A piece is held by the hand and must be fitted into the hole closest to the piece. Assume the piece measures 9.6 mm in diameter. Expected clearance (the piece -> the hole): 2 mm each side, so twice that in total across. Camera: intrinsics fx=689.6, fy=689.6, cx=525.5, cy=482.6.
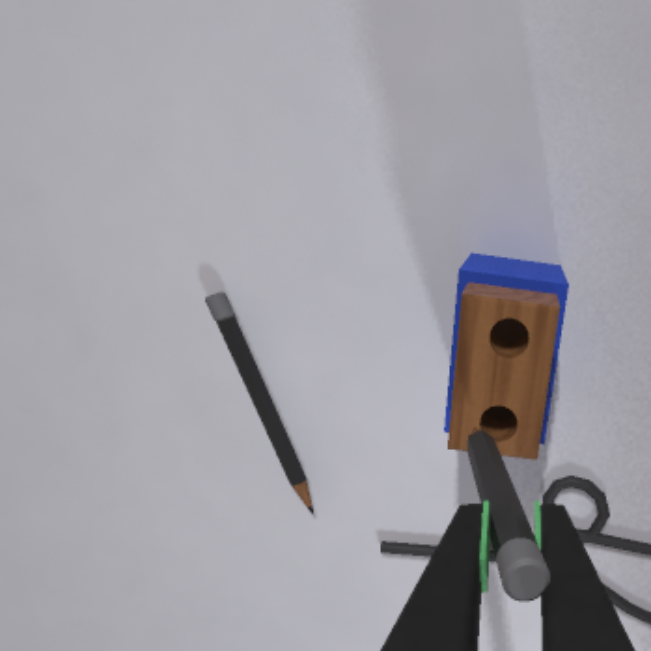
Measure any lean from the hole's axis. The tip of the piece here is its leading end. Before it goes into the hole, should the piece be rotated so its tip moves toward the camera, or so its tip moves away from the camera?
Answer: It should be rotated so its tip moves toward the camera.

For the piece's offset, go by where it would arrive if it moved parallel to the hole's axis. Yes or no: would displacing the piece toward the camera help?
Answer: Yes

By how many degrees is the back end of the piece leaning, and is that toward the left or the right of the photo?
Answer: 8°, toward the right.

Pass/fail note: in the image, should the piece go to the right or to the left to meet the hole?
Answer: To the right
